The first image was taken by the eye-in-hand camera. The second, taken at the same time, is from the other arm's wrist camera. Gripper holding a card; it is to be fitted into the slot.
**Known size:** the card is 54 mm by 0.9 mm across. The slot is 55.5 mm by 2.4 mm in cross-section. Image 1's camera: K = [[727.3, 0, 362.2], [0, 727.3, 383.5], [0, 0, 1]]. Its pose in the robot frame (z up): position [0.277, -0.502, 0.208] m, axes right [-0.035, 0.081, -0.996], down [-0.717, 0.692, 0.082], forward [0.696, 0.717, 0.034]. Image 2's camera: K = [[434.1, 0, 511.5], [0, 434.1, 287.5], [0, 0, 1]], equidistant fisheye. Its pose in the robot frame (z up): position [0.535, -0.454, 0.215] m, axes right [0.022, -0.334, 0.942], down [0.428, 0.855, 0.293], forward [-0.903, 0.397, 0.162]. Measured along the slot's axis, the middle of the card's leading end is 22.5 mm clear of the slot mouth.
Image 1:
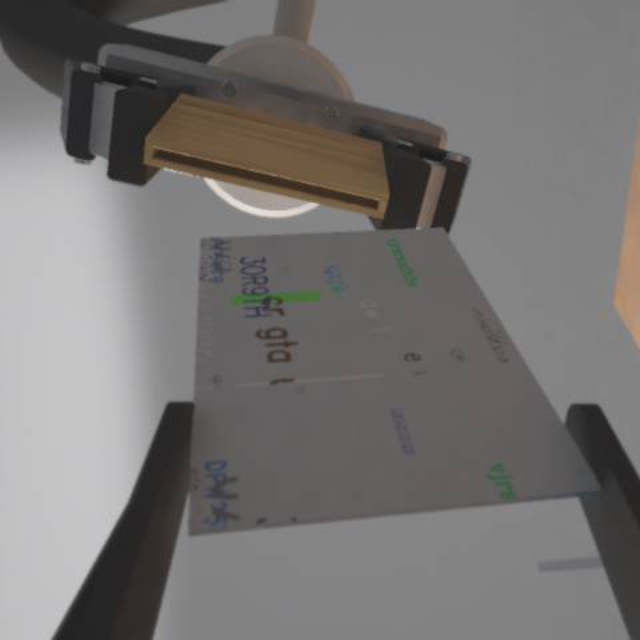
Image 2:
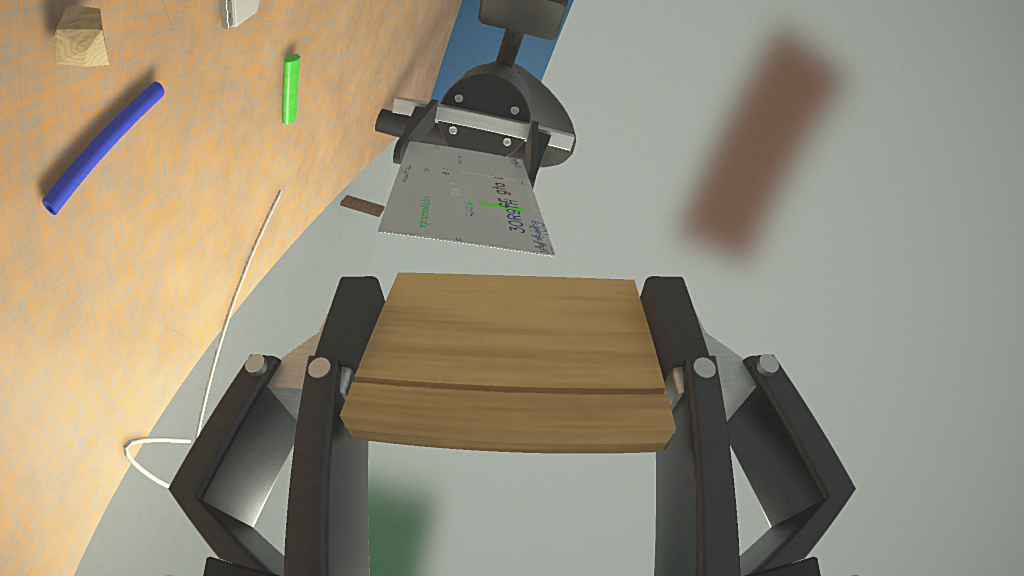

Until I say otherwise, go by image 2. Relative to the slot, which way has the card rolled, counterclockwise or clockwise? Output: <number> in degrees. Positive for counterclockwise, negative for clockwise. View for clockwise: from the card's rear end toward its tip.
+13

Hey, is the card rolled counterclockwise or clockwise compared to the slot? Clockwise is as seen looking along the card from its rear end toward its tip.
Counterclockwise

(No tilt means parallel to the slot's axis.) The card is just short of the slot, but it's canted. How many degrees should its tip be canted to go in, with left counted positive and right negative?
+8°

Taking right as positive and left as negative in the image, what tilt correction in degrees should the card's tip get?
-8°

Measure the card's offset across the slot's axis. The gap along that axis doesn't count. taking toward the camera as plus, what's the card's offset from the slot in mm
-3.5 mm
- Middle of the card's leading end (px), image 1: (324, 234)
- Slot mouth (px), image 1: (268, 179)
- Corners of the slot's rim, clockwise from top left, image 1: (153, 147), (380, 200), (377, 210), (152, 157)
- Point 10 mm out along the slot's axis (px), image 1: (264, 194)
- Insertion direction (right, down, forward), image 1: [-0.02, -0.56, 0.83]
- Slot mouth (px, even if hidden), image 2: (515, 285)
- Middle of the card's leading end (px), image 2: (468, 243)
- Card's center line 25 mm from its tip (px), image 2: (467, 206)
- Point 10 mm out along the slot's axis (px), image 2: (516, 264)
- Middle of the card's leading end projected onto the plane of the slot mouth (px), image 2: (457, 288)
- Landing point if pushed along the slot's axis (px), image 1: (326, 198)

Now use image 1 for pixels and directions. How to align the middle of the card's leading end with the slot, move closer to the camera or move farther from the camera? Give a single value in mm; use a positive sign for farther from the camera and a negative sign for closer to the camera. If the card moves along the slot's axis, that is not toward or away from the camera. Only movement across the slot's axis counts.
-2.0

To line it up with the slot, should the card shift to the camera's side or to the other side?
the camera's side
